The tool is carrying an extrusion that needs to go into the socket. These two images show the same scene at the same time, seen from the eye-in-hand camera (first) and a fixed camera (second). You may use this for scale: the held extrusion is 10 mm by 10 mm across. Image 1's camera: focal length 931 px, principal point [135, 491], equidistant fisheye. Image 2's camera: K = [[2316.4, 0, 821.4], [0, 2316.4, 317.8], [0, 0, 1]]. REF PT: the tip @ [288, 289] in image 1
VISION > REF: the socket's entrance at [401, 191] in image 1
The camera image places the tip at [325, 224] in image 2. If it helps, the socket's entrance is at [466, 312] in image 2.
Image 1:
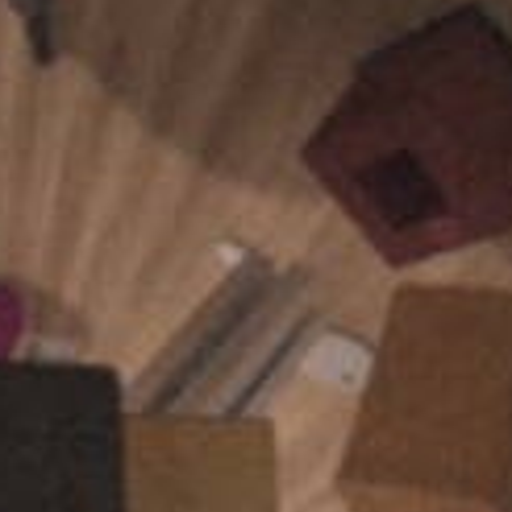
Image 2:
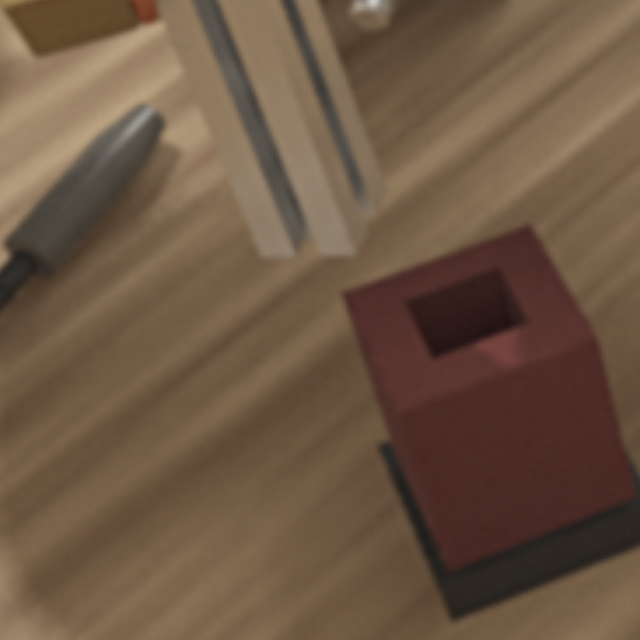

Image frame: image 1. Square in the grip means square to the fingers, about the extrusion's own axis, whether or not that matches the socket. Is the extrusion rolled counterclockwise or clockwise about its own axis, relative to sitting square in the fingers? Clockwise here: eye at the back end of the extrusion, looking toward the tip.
Clockwise

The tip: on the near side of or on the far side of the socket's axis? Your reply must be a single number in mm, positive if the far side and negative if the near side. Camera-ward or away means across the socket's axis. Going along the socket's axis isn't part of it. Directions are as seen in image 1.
9.8

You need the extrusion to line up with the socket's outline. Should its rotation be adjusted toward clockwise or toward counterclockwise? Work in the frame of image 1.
It should be adjusted toward counterclockwise.

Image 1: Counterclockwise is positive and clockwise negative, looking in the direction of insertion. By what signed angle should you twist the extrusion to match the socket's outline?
+34°

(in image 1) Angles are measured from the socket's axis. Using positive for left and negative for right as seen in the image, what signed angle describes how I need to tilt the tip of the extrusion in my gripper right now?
4°

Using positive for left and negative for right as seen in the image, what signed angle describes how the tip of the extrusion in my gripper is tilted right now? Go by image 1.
-4°

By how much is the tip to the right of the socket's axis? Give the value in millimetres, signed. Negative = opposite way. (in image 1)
-4.9
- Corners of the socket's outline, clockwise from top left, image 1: [348, 172], [407, 146], [456, 211], [396, 233]
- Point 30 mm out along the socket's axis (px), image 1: [300, 348]
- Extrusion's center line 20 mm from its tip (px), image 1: [199, 395]
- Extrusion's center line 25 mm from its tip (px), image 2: [241, 11]
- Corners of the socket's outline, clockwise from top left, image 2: [403, 301], [498, 266], [529, 323], [432, 359]
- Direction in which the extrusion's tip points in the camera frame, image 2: [0.18, 0.76, 0.62]
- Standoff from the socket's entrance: 16.4 mm
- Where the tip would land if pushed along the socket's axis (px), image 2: [365, 347]
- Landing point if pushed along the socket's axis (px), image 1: [342, 213]

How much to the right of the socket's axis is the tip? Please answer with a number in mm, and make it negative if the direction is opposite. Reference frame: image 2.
-10.9
